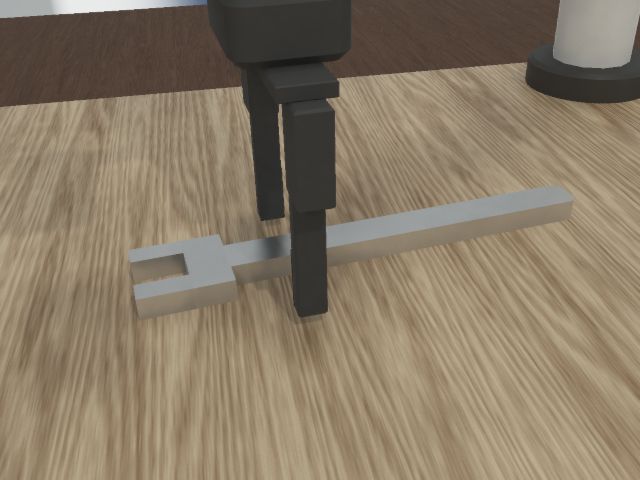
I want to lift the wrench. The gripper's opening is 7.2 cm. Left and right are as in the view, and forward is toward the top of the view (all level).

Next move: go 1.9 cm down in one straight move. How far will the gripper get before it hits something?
About 0.7 cm
